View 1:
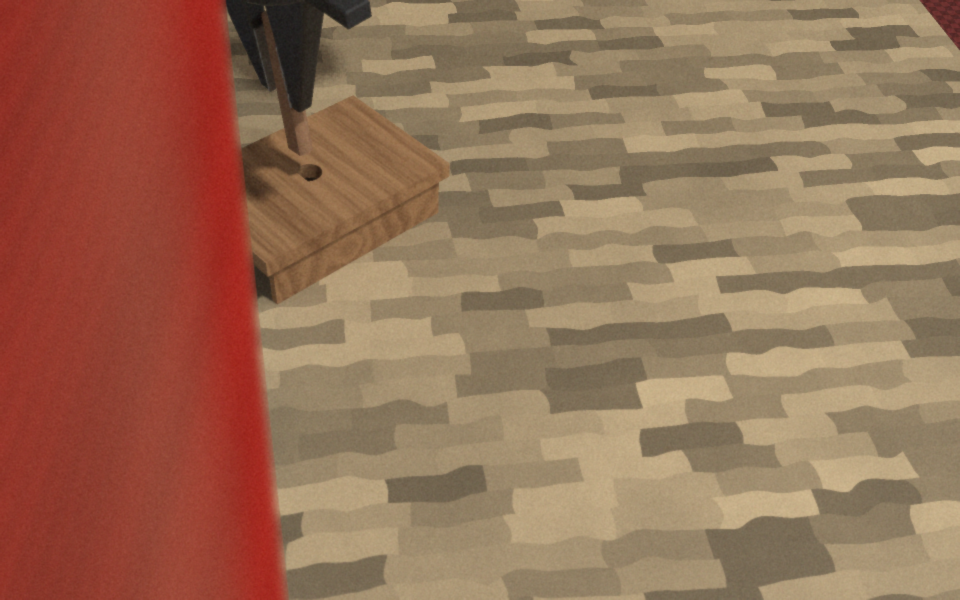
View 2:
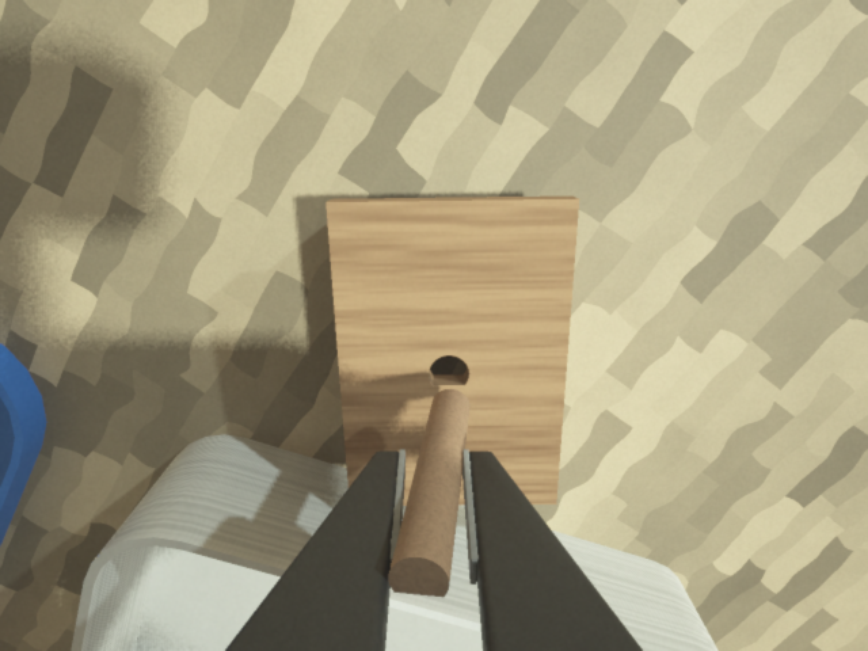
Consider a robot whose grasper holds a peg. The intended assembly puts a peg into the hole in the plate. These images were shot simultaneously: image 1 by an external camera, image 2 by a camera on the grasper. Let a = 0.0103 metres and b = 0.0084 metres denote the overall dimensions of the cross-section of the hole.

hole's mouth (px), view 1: (308, 172)
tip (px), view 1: (300, 149)
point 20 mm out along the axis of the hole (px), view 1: (304, 128)
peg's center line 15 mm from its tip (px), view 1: (293, 113)
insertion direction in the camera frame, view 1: [-0.04, 0.70, 0.71]
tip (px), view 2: (450, 405)
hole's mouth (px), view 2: (448, 374)
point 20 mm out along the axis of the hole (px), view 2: (451, 411)
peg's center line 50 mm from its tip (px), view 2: (421, 566)
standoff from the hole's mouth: 12.1 mm
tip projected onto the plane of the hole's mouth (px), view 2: (449, 383)
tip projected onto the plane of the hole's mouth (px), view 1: (302, 175)
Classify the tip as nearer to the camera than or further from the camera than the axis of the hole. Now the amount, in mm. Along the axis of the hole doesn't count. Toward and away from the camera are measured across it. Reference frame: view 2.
further, 2.7 mm
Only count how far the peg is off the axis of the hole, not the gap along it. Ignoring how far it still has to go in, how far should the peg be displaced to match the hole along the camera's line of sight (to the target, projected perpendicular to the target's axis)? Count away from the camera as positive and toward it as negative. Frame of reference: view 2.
-2.7 mm
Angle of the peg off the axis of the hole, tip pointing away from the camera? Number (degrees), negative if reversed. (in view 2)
-1
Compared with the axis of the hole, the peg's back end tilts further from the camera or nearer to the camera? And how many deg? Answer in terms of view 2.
further, 1°
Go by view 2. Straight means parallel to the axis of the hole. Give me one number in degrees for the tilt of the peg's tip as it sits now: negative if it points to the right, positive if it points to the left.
-7°
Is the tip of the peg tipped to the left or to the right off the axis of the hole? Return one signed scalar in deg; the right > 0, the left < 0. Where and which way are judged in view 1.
5
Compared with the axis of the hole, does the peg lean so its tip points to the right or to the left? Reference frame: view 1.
right
